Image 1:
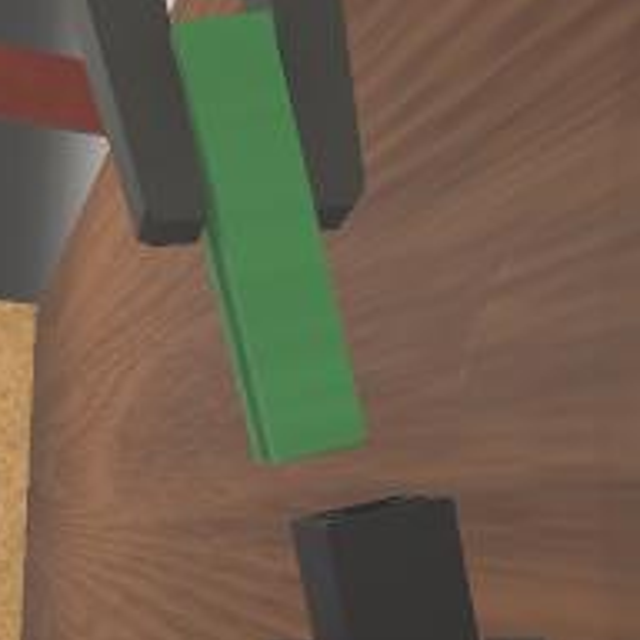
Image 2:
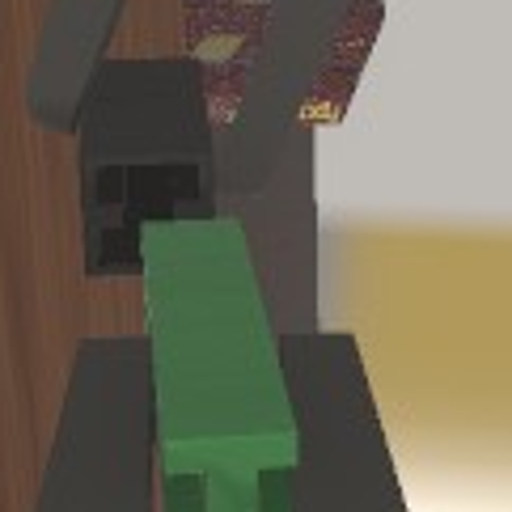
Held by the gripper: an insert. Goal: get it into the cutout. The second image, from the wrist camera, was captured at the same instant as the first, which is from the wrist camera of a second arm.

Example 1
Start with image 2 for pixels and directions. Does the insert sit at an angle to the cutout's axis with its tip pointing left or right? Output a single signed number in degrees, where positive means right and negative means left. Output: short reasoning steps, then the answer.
Tip at (191, 264)
30 mm back along its center line: (215, 404)
If it were straight, that would be at (202, 407)
The difference has a component of 13.1 px right
At about 11.95 px/mm, that's 13.1 / 11.95 = 1.1 mm
Its back end leans asin(1.1 / 30) = 2° that way, so its tip points left
Answer: -2

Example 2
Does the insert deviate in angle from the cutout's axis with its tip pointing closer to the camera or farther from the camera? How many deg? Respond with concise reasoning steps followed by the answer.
If it were straight, the insert would be seen about 24° from end-on
It's seen about 23° from end-on
Its back end leans 24 - 23 = 1° closer to the camera, so its tip points farther from the camera
Answer: 1° farther

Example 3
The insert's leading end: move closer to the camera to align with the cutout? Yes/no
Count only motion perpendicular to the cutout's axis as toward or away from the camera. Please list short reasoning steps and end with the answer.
Image 2: tip at (191, 264), cutout at (148, 214)
Image 1: tip at (310, 452), cutout at (367, 507)
Let g be the gap along the axis, d the offset away from image 2's camera, and s the offset to the right in image 2
s ≈ 4.2 mm
In image 2 it looks 5.2 mm out along the axis: 0.37 g + 0.93 d - 0.03 s = 5.2
In image 1 it looks 7.0 mm out along the axis: 1.0 g + 0.09 d - 0.03 s = 7.0
Solving: g = 6.9 mm, d = 3.0 mm
Answer: yes
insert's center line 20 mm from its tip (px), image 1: (267, 269)
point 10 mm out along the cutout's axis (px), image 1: (349, 416)
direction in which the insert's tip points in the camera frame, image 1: [0.22, 0.97, 0.14]
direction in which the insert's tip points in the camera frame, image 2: [-0.09, -0.37, 0.92]
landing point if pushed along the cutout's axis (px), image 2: (189, 238)
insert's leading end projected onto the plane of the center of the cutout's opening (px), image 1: (323, 515)
